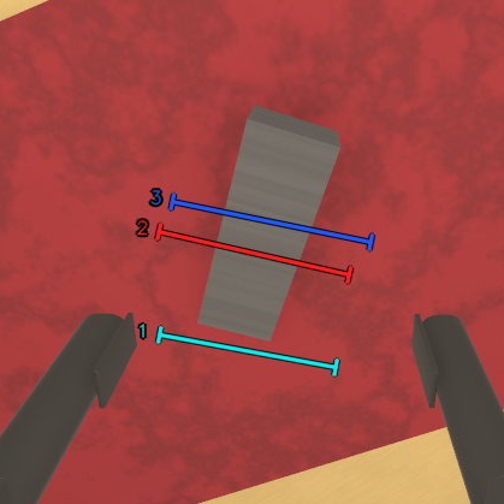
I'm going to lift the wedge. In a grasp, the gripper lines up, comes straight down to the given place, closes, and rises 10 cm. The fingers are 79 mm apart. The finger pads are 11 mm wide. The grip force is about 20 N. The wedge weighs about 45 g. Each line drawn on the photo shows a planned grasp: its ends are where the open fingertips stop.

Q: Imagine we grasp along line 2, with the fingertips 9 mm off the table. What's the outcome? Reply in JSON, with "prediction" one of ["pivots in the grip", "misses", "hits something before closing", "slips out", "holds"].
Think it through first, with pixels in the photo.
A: Open fingertips: [159, 231] and [349, 274]
Way in: clear.
The fingers overlap it by 6 mm from their tips.
Width at the pads: 33 mm
Once gripped, the pads press on it head-on.
Weight: about 45 g
Center of mass: [270, 210], 20 mm horizontally from the middle of where it's gripped
The pads can hold that.
Answer: {"prediction": "holds"}
